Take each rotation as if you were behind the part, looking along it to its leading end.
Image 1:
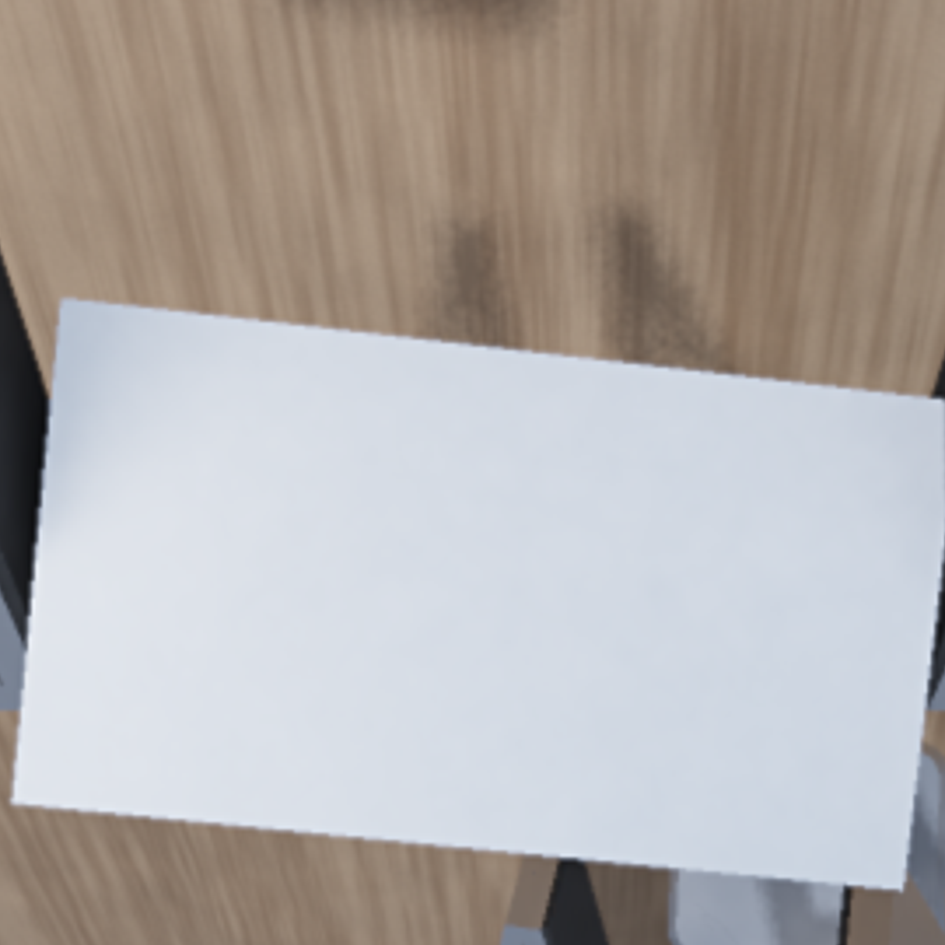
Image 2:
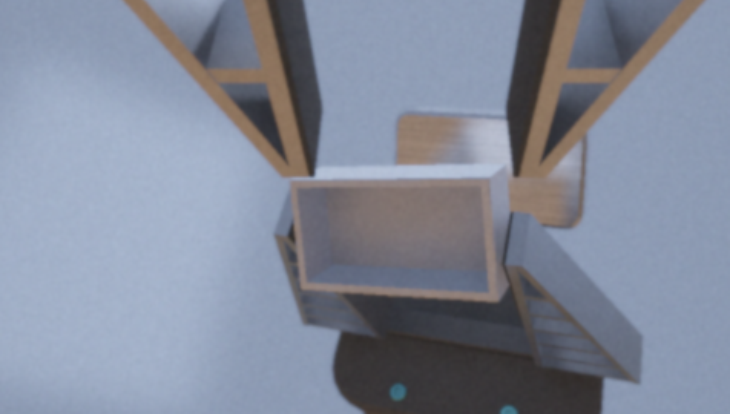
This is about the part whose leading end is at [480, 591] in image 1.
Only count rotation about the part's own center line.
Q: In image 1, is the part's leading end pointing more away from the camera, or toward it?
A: Away
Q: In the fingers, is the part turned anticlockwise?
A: No
